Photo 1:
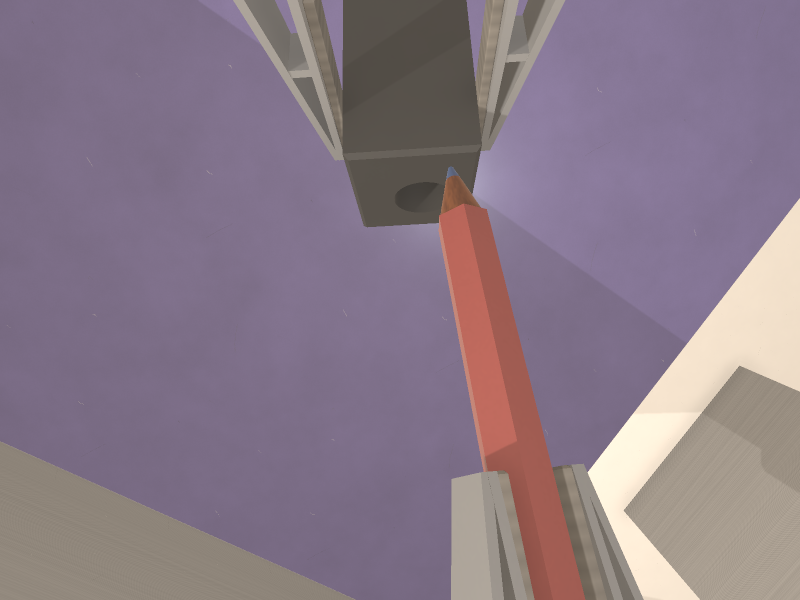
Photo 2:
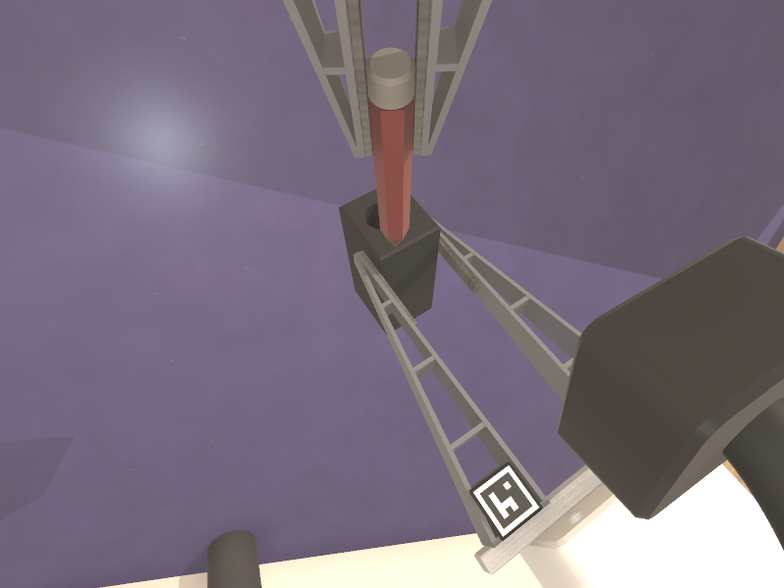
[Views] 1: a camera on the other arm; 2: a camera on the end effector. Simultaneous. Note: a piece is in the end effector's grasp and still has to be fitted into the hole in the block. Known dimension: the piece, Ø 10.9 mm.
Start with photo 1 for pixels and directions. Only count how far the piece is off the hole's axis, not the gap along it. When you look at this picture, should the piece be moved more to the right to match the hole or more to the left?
left
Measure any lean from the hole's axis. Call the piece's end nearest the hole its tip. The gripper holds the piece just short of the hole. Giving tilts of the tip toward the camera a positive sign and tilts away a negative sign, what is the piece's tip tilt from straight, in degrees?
-8°
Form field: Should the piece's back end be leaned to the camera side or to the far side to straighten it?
The back end should be leaned 8° to the far side.
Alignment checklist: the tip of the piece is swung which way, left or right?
left
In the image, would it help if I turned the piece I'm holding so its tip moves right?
Yes
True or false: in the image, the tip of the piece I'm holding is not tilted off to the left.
False
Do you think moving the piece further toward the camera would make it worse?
Yes
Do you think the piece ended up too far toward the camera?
Yes
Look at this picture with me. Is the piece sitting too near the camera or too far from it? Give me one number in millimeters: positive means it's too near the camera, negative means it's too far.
+20 mm
